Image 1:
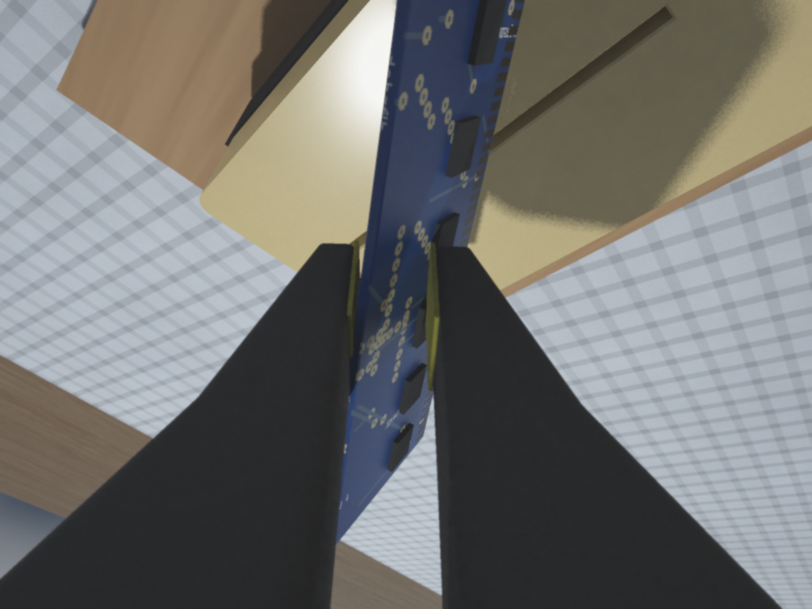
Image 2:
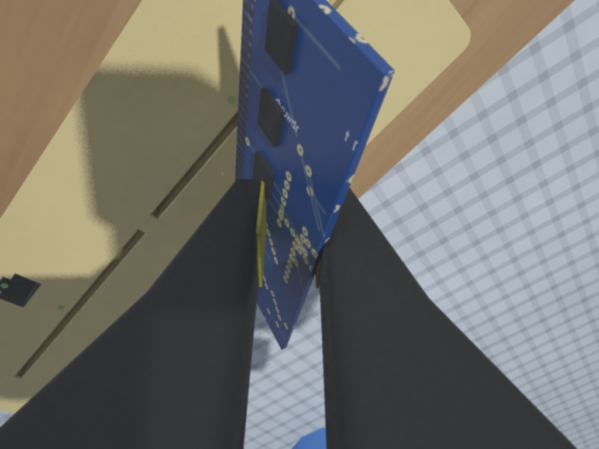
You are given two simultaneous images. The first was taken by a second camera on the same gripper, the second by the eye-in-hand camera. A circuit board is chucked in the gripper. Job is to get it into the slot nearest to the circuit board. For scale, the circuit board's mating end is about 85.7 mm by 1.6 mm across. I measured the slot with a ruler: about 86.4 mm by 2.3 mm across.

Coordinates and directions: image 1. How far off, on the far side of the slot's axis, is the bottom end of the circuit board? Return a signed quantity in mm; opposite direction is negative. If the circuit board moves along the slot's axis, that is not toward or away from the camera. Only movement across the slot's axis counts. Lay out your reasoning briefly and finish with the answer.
Image 1: leading end at (462, 252), slot at (460, 168)
Image 2: leading end at (239, 153), slot at (245, 110)
Let g be the gap along the axis, d the offset away from image 1's camera, and s the offset to the right in image 1
s ≈ 2.1 mm
In image 1 it looks 13.8 mm out along the axis: 0.6 g + 0.8 d - 0.01 s = 13.8
In image 2 it looks 8.9 mm out along the axis: 0.35 g - 0.94 d - 0.02 s = 8.9
Solving: g = 23.9 mm, d = -0.6 mm
Final answer: -0.6

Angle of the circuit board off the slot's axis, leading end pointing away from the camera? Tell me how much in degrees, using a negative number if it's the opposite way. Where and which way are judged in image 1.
22

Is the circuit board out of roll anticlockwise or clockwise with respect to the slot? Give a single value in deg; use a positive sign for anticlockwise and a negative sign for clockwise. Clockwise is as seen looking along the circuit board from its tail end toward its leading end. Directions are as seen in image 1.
41

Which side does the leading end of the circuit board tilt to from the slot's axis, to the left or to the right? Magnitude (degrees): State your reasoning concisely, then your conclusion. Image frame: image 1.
Leading end at (462, 252)
30 mm back along its center line: (368, 324)
If it were straight, that would be at (446, 405)
The difference has a component of 83.9 px to the left
At about 7.47 px/mm, that's 83.9 / 7.47 = 11.2 mm
Its tail end leans asin(11.2 / 30) = 22° that way, so its leading end points to the right
Final answer: Right, 22°
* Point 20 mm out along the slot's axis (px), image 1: (451, 236)
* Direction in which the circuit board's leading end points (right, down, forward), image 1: [0.48, -0.39, 0.79]
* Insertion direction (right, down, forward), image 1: [0.14, -0.76, 0.63]
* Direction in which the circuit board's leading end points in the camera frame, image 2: [-0.48, -0.76, 0.44]
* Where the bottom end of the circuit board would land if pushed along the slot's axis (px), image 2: (237, 112)
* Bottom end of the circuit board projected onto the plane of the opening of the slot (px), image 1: (471, 166)
